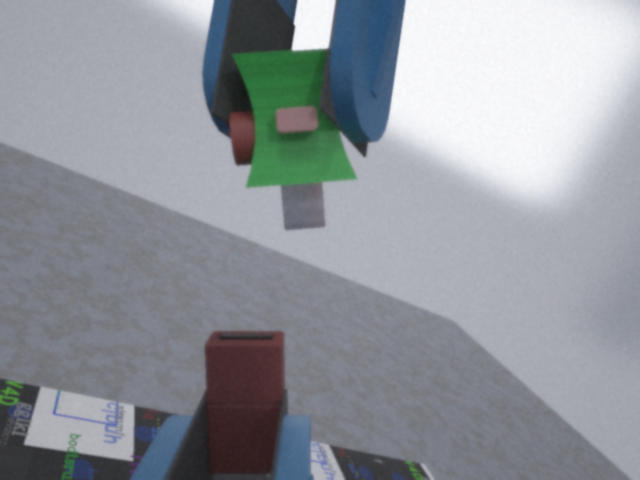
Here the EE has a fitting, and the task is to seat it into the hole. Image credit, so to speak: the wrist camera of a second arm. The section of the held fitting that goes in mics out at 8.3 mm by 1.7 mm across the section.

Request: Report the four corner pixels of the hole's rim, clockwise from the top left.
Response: (220, 334), (272, 334), (271, 339), (218, 339)
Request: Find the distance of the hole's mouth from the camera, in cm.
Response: 8.5 cm
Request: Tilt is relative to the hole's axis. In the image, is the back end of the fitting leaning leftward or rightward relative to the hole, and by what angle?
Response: Leftward, 4°
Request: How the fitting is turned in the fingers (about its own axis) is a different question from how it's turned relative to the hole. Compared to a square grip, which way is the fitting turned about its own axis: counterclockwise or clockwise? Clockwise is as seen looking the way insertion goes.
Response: Counterclockwise
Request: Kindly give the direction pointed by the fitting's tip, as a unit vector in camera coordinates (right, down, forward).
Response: [0.07, 0.98, 0.16]
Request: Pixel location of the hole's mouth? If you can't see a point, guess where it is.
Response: (245, 336)
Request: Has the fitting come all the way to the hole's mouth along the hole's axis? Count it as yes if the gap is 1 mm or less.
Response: No
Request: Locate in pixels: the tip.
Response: (305, 228)
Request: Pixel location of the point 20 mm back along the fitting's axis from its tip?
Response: (296, 126)
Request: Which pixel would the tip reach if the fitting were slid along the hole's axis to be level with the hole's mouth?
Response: (305, 304)
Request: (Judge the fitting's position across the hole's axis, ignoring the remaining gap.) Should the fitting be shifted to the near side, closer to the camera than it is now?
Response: Yes
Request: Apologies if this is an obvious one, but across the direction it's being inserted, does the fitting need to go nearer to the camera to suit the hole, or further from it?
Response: nearer
